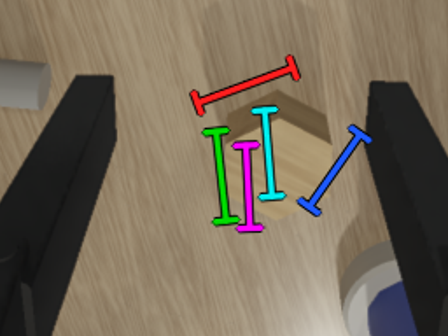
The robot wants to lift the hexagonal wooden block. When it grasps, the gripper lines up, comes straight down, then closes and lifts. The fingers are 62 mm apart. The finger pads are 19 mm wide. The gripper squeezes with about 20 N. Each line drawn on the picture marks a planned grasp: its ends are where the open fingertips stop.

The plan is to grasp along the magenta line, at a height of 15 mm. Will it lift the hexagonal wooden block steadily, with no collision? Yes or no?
No
